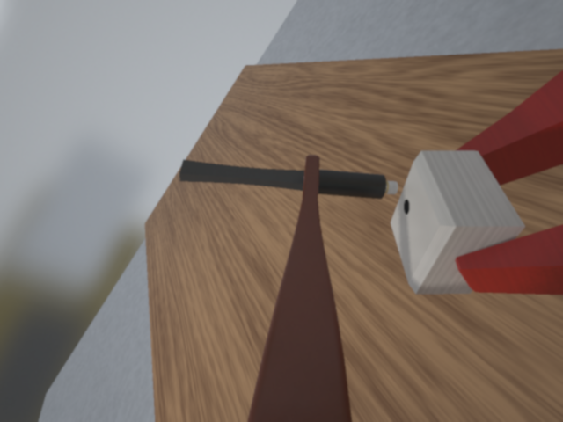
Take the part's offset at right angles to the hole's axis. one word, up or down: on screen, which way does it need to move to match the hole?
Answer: down
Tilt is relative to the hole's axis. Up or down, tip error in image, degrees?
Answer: Down 4°
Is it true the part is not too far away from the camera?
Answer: No
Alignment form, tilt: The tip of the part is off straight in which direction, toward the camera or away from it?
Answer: The tip is off straight by 5° away from the camera.
